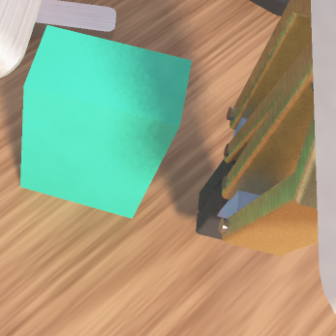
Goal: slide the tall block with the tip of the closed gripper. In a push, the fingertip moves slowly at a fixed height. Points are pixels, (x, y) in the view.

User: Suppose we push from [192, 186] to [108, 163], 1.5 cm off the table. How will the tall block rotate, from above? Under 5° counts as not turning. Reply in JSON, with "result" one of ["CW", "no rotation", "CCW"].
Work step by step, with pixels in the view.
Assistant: In the view, it goes mostly left.
The center of mass is at [94, 132]. Projected to the push's height, it's at [87, 158].
The push's line passes through the center of mass.
Pushing left, through the center of mass, slides it with almost no turn.
Answer: {"result": "no rotation"}
